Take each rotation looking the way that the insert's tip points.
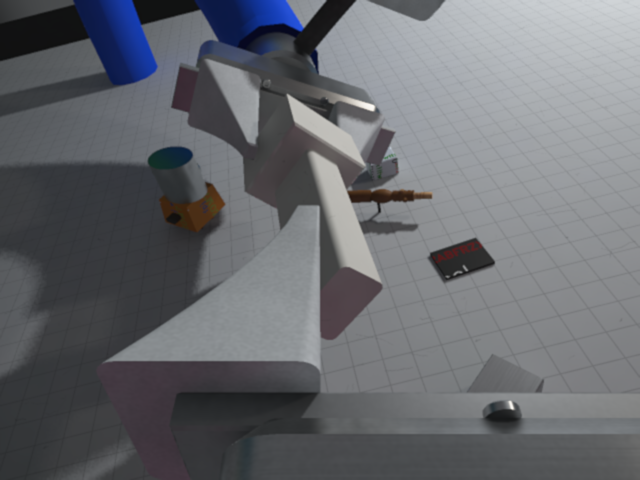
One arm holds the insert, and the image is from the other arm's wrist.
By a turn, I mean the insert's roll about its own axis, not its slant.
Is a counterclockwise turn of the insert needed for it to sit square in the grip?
no
